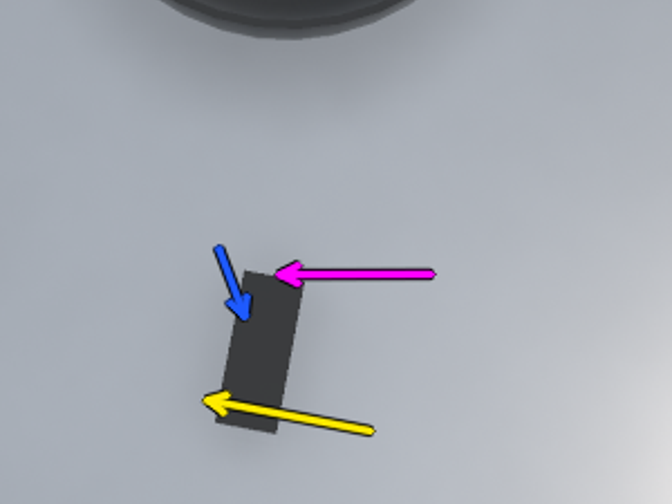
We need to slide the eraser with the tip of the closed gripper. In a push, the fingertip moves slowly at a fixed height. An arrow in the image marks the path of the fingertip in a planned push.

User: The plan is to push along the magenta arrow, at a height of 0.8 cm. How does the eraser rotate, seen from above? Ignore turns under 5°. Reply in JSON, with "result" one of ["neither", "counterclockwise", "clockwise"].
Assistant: {"result": "counterclockwise"}
